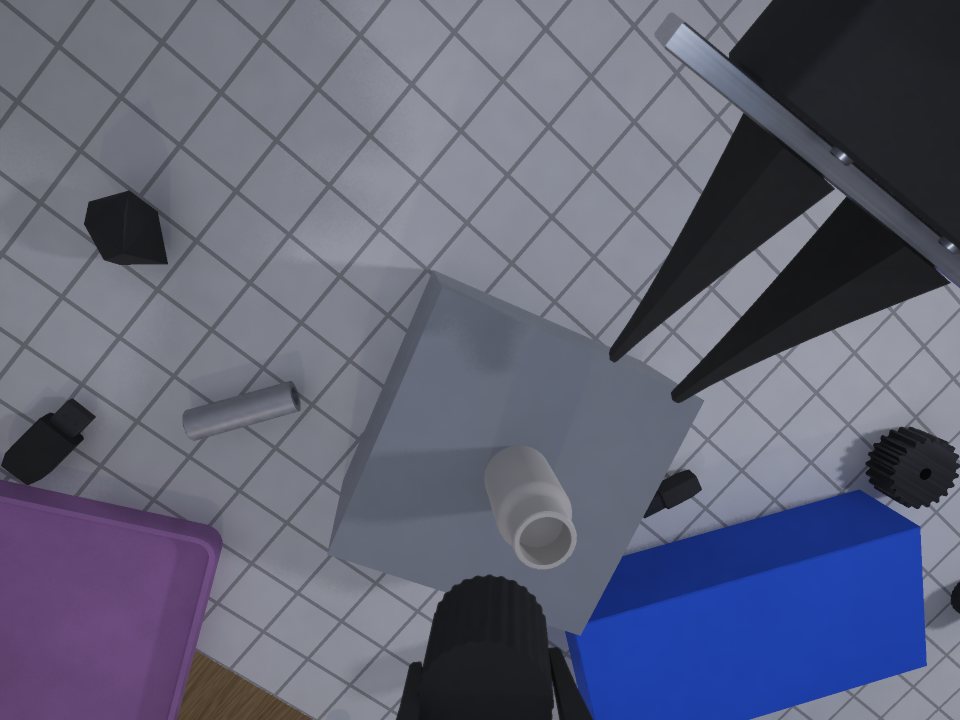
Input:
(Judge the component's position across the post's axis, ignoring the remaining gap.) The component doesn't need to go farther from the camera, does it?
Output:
Yes, it does.
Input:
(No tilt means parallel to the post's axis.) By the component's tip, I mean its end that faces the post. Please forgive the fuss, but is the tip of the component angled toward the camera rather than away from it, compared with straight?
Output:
No
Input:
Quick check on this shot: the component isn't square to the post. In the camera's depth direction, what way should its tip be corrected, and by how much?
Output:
Toward the camera, 7°
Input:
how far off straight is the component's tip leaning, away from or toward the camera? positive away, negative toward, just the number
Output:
+7°
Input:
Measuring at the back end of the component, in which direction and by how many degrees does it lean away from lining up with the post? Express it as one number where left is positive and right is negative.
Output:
+8°
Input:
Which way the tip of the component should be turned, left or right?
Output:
It should be turned to the left.
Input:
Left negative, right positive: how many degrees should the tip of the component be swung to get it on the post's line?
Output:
-8°
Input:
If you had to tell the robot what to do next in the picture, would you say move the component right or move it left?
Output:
I'd say move it right.
